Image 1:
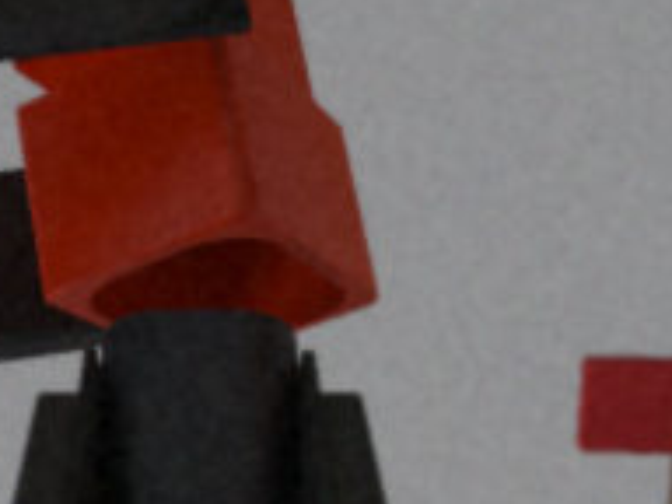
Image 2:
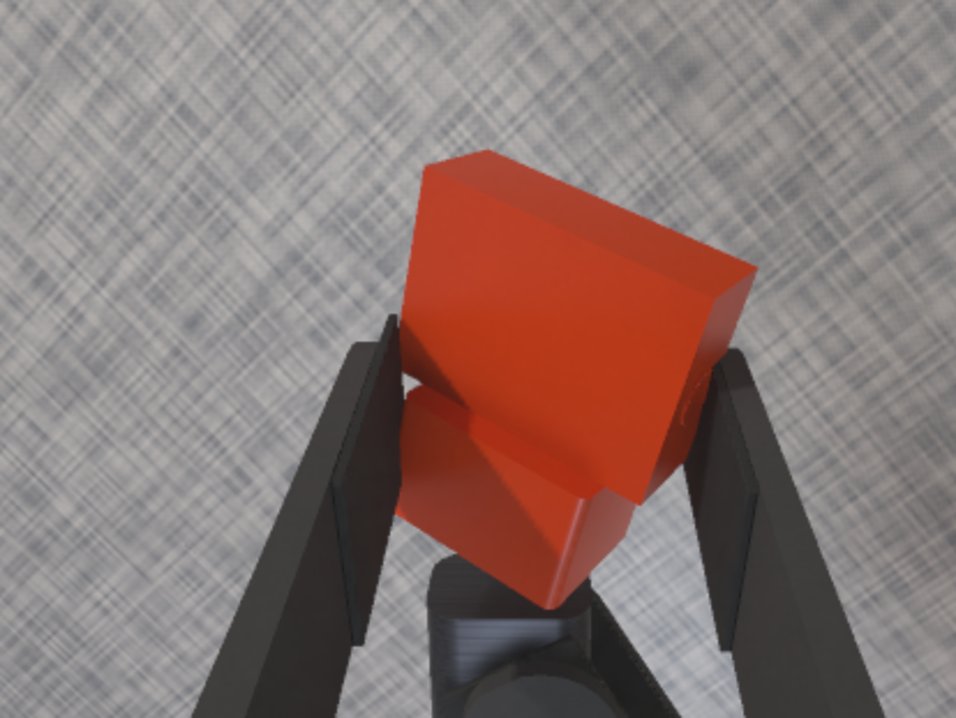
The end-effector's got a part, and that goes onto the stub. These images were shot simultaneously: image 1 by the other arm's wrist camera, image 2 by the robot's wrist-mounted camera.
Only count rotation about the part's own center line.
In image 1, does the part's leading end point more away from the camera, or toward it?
toward

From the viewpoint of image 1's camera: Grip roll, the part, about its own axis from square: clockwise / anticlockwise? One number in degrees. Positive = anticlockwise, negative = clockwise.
32

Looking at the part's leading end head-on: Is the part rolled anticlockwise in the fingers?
yes

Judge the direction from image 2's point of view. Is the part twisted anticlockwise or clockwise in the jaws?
clockwise

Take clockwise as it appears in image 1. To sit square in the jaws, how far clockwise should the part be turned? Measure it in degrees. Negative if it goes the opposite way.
32
